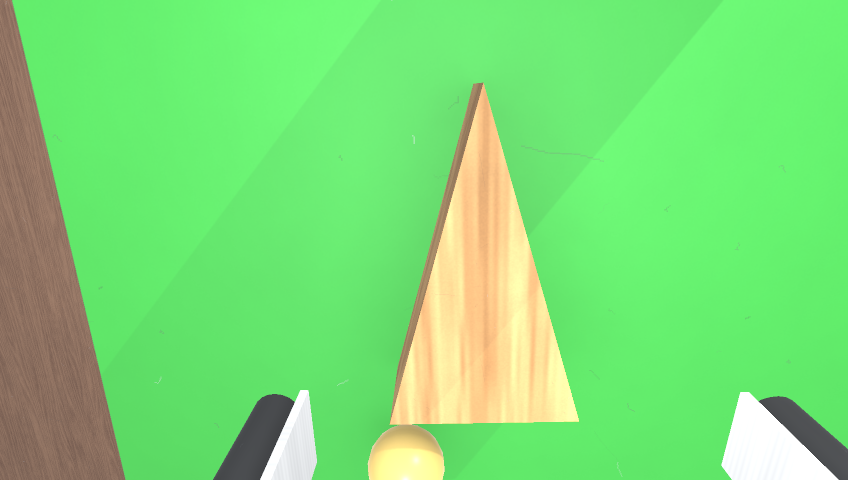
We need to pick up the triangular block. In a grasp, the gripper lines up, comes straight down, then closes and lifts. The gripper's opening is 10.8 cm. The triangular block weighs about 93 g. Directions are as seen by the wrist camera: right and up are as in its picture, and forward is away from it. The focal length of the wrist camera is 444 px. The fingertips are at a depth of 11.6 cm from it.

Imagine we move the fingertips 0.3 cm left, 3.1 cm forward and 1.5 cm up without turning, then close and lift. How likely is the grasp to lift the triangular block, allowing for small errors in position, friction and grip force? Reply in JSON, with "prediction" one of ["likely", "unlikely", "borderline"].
{"prediction": "unlikely"}
